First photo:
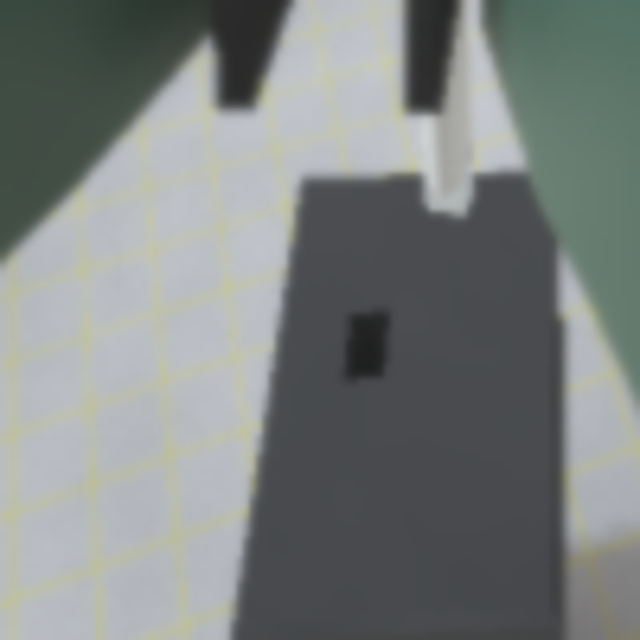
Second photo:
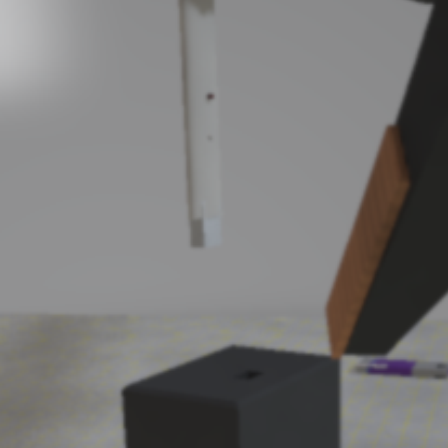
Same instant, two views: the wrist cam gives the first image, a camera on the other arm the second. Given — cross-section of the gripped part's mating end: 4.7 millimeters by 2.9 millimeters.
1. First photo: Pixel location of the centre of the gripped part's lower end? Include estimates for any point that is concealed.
(451, 182)
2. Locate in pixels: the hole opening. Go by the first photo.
(366, 344)
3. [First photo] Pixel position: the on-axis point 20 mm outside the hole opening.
(349, 200)
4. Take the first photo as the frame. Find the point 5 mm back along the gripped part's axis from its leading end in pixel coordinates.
(448, 141)
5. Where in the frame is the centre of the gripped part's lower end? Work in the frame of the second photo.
(206, 246)
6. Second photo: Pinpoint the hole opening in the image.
(248, 375)
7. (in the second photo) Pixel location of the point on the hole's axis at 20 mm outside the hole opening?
(244, 257)
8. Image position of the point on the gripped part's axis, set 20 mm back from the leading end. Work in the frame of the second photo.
(201, 123)
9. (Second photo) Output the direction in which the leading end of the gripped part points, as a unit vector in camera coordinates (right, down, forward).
[0.06, 0.96, 0.26]
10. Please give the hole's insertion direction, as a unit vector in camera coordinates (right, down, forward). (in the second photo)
[0.06, 0.96, 0.26]
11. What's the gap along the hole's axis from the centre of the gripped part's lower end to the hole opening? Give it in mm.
21.7 mm
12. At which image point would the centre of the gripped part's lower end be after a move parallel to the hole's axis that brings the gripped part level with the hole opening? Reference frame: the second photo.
(211, 370)
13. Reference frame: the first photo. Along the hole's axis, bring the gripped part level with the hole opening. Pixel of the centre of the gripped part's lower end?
(460, 340)
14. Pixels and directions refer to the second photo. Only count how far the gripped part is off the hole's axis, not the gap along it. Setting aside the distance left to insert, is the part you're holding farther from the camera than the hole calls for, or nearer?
Farther
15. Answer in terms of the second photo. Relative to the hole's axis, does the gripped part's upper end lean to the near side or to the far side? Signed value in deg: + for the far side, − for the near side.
0
